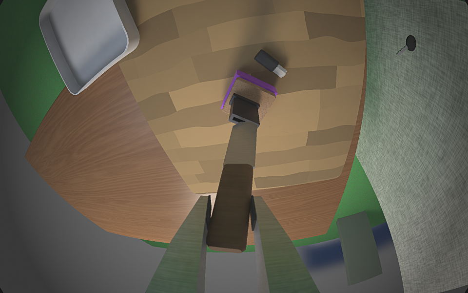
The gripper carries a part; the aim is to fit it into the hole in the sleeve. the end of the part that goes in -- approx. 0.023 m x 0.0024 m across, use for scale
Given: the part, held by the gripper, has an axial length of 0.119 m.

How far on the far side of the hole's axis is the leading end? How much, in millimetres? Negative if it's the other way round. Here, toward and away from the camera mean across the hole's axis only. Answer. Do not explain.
-2.4

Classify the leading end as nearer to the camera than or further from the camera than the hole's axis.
nearer

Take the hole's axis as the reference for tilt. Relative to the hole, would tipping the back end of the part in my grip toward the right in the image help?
Yes

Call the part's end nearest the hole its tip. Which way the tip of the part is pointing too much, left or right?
It points too much to the right.

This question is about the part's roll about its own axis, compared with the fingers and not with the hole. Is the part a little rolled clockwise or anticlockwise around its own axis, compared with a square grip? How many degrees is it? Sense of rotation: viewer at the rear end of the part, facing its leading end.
9° anticlockwise

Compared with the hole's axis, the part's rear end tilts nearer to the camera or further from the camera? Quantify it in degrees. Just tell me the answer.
1° nearer

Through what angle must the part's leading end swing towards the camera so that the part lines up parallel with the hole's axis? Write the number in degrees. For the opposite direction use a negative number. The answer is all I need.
1

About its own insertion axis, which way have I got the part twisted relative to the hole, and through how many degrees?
Counterclockwise, through 31 degrees.

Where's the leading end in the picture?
(245, 122)

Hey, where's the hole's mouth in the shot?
(244, 122)

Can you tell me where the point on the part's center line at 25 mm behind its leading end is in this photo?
(243, 137)

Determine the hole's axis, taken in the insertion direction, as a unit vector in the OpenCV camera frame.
[0.05, -0.66, 0.75]

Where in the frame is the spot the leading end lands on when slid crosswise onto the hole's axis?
(244, 124)

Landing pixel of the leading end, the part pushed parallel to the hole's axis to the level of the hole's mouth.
(245, 120)
